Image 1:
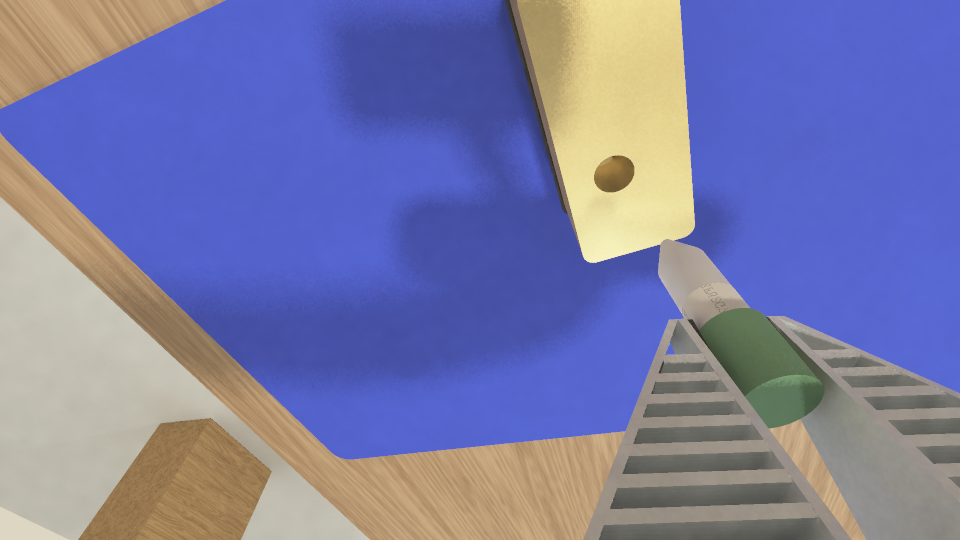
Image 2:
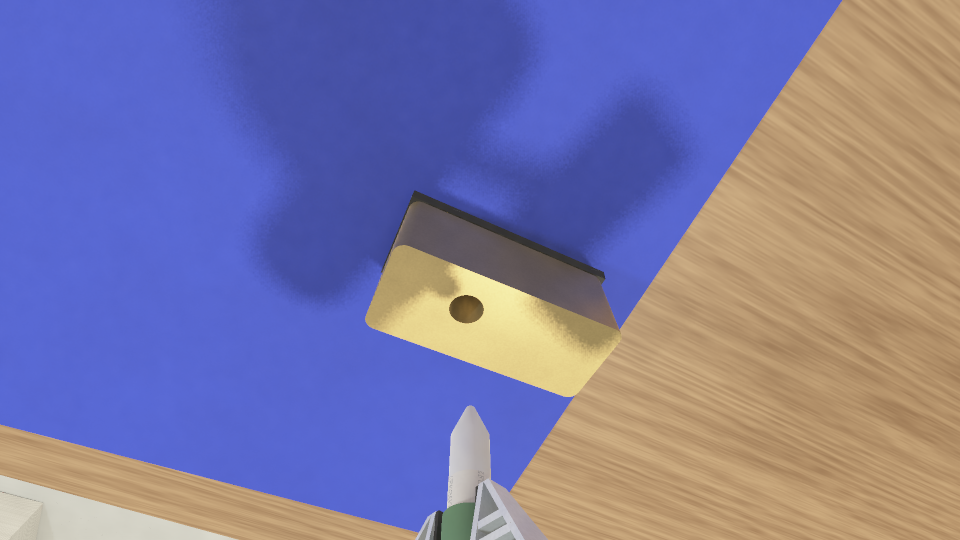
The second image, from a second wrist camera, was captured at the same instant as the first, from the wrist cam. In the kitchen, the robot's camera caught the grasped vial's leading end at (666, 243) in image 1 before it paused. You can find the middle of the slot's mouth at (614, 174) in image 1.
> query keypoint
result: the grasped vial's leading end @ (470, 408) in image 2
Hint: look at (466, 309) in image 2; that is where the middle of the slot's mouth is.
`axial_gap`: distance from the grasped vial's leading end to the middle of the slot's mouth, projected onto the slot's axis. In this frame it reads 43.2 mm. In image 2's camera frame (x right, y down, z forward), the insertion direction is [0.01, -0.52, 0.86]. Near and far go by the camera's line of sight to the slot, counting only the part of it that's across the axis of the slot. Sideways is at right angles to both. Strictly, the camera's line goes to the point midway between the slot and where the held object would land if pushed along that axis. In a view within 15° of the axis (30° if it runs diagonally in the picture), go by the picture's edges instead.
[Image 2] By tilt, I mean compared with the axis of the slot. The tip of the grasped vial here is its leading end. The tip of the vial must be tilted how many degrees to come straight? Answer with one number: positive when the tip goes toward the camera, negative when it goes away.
-2°
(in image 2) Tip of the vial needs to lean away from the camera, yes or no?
Yes
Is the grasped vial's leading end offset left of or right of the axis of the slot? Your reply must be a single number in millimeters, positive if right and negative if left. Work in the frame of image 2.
+2.8
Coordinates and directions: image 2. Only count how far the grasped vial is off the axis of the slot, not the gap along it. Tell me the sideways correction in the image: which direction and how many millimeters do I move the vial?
Left, 2.8 mm
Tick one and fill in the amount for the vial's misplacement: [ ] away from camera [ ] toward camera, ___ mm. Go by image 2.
Away from camera, 2.1 mm
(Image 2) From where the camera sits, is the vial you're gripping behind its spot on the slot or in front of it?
Behind
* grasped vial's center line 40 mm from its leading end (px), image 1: (764, 381)
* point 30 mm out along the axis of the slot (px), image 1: (645, 226)
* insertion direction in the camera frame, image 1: [-0.03, -0.61, 0.79]
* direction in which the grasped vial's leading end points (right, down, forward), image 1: [-0.03, -0.57, 0.82]
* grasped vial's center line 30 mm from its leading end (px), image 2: (469, 518)
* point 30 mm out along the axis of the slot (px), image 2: (462, 368)
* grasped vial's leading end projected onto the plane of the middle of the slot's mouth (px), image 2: (474, 314)
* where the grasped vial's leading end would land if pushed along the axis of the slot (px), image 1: (615, 163)
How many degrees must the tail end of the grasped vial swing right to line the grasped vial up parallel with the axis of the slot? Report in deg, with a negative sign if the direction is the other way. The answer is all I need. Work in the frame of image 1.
-2
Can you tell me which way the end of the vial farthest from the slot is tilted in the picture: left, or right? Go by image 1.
Right
